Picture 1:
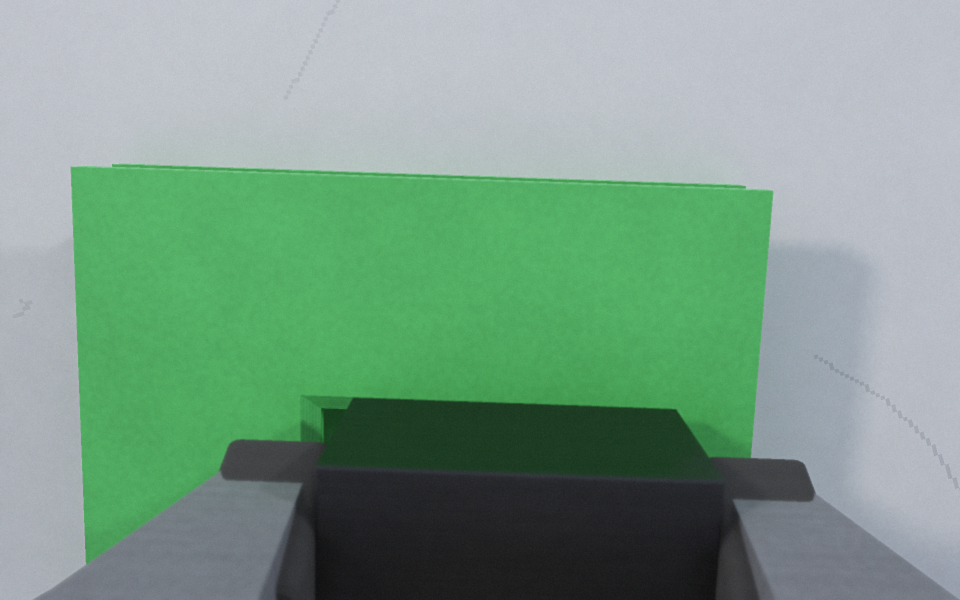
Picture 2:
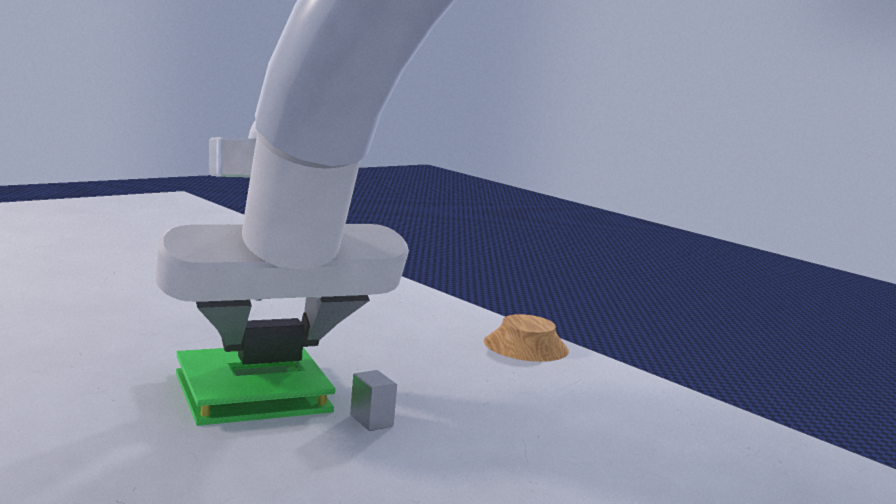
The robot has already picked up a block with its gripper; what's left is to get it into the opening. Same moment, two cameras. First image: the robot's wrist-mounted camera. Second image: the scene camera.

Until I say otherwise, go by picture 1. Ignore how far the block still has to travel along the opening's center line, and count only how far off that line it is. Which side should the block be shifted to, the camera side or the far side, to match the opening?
The far side, 4.3 mm.
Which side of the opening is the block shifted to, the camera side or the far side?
The camera side, 4.3 mm.
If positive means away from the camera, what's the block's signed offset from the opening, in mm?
-4.3 mm
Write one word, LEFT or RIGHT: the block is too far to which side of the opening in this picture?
RIGHT
